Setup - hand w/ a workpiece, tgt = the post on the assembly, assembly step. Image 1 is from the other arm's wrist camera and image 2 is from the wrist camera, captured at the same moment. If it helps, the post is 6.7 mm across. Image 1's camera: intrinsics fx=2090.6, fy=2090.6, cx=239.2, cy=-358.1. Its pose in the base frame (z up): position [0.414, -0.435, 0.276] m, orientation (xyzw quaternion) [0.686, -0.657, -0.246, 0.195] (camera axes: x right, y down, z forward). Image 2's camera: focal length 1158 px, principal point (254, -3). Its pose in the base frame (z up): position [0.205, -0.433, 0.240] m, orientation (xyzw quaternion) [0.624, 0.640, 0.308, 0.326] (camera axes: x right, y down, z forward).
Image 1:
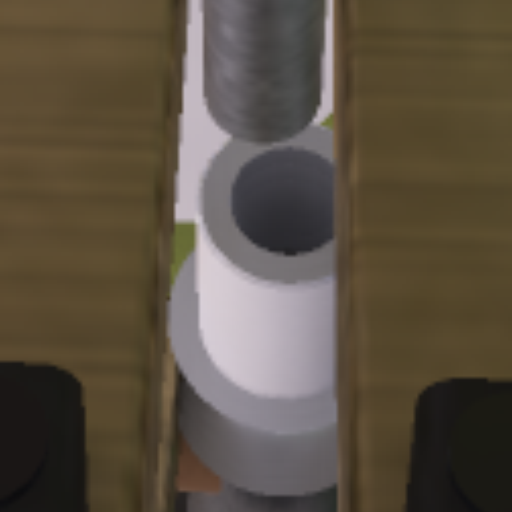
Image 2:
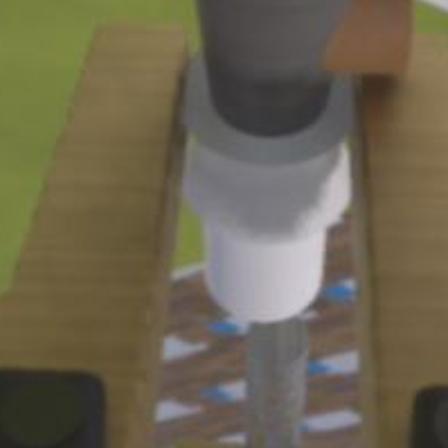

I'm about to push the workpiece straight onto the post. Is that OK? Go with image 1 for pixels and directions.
Not yet. Move the workpiece 1.7 mm left. Then slide it straight on.
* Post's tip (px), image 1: (262, 91)
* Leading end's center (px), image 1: (289, 200)
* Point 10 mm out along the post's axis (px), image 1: (261, 179)
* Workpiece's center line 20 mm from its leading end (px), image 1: (284, 346)
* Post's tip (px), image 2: (277, 337)
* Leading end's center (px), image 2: (263, 271)
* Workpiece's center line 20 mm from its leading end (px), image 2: (267, 139)
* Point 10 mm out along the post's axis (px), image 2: (280, 283)
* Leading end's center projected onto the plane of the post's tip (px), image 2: (261, 337)
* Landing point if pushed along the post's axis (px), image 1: (293, 94)
